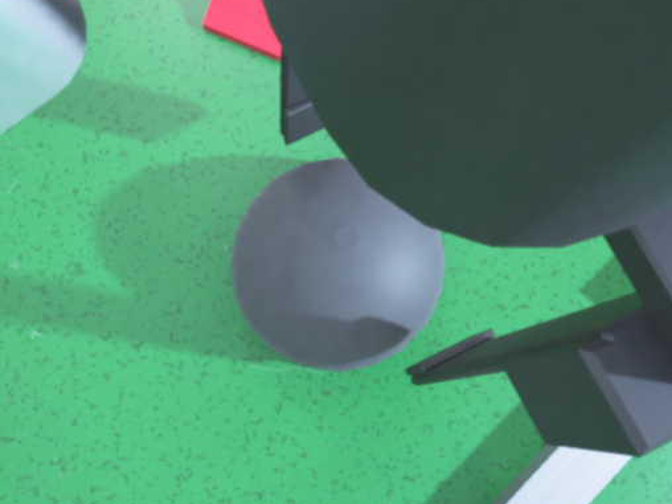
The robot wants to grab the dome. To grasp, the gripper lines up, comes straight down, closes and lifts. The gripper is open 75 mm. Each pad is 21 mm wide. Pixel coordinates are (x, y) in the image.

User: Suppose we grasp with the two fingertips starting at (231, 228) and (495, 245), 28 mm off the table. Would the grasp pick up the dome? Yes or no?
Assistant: No
